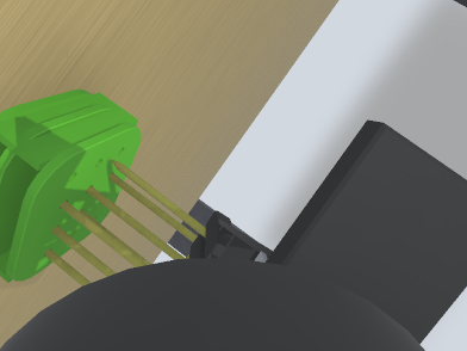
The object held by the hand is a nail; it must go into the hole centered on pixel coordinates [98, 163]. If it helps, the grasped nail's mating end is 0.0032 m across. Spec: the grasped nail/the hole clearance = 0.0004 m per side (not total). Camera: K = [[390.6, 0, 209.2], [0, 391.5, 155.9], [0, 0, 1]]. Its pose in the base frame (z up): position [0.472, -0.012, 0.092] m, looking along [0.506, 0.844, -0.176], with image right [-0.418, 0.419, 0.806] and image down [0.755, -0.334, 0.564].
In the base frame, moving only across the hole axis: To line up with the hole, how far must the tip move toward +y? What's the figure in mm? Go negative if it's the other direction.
-6

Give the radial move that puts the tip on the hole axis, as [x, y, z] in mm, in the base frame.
[0.4, -5.6, 0.0]
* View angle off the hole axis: 68 degrees
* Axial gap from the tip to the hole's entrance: 1 mm

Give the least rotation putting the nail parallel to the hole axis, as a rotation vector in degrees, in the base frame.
[1, -2, 0]
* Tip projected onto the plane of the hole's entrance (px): [108, 157]

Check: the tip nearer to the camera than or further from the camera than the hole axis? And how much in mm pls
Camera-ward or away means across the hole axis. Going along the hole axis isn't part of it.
Further, 4 mm
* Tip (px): [110, 159]
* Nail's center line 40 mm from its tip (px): [188, 219]
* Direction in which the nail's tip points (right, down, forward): [-0.80, -0.58, 0.15]
